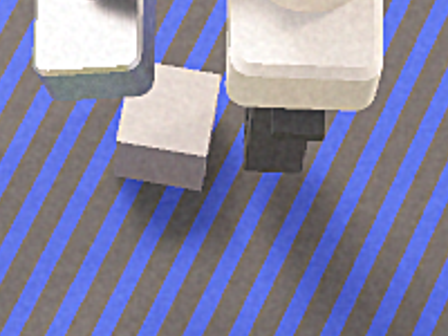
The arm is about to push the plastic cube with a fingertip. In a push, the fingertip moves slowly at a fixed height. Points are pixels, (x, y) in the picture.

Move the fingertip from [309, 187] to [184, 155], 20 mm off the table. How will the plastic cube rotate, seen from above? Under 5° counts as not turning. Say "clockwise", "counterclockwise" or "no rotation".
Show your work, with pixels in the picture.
In the picture, it goes mostly left.
The center of mass is at [167, 125].
The push's line passes below the center of mass.
Pushing left, below the center of mass, turns it clockwise.
Answer: clockwise
